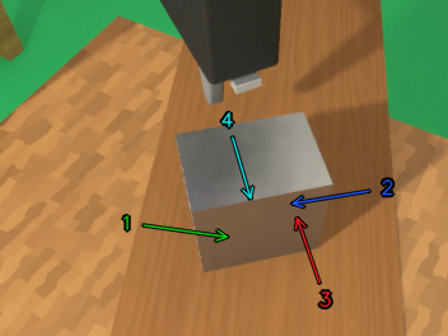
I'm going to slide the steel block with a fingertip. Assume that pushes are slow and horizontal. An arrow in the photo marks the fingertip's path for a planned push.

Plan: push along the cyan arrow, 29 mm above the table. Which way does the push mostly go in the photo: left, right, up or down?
down

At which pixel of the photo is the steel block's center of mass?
[251, 195]

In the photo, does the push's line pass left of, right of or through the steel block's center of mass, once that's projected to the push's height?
Through it

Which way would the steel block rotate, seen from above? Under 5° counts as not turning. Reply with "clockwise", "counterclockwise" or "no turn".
no turn
